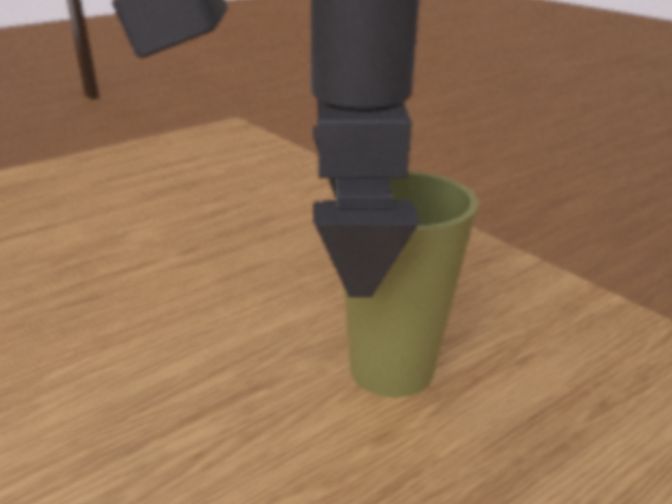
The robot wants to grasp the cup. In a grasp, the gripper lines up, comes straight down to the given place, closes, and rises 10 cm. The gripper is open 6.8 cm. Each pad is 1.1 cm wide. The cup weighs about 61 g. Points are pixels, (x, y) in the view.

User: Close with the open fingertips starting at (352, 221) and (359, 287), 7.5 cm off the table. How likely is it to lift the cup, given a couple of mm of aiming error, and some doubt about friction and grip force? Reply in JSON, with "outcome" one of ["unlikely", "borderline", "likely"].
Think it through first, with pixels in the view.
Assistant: Way in: clear.
The fingers overlap it by 2.9 cm from their tips.
Width at the pads: 5.8 cm
Once gripped, the pads press on it about 20° from head-on.
Weight: about 61 g
Center of mass: (398, 293), 2.4 cm horizontally from the middle of where it's gripped
The pads can hold that.
Answer: {"outcome": "likely"}
